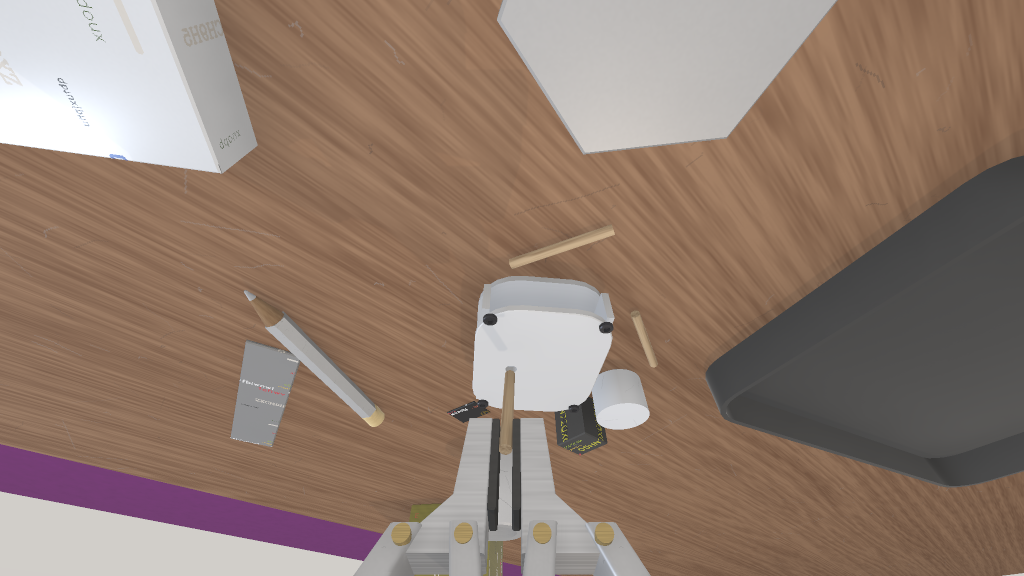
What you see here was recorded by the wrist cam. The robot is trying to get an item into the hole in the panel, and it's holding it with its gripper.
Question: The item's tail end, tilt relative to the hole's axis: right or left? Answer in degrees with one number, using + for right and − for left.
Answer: -1
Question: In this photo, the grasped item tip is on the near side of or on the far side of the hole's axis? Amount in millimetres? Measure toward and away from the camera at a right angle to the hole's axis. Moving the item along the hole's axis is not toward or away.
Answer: 9.9 mm to the near side
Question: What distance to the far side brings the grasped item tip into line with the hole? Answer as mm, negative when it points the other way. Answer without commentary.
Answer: 9.9
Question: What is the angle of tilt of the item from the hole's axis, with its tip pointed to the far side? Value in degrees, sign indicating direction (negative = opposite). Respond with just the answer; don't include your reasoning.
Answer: 23
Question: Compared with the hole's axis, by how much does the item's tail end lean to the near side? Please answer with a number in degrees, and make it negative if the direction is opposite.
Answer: 23
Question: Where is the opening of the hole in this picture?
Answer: (511, 369)
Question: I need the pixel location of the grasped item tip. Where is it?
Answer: (510, 374)
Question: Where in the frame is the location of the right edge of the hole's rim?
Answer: (516, 369)
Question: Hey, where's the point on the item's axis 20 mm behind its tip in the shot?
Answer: (508, 405)
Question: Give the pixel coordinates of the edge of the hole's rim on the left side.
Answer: (505, 369)
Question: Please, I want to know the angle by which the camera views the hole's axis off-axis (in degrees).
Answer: 55
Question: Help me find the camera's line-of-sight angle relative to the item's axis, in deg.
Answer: 32
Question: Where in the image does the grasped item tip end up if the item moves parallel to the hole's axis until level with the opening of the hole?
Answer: (510, 355)
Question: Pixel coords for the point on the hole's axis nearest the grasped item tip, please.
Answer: (510, 388)
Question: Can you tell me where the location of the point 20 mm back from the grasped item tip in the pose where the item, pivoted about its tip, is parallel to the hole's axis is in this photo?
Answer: (509, 420)
